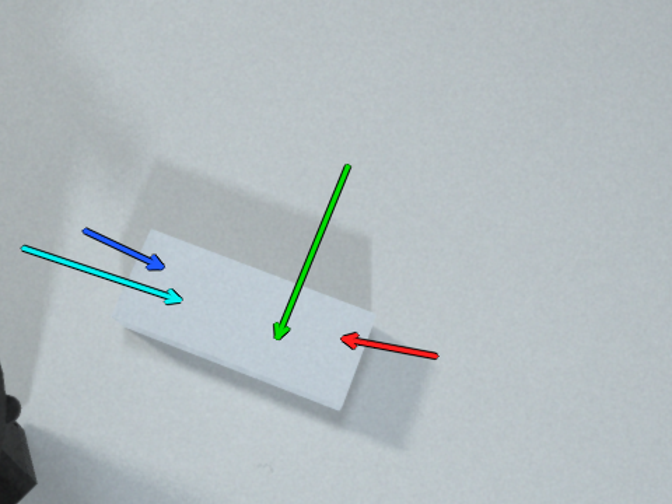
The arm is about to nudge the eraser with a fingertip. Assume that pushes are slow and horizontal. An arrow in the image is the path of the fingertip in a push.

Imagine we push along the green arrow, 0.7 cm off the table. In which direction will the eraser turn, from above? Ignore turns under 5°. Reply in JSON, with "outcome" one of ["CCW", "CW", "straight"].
{"outcome": "CW"}
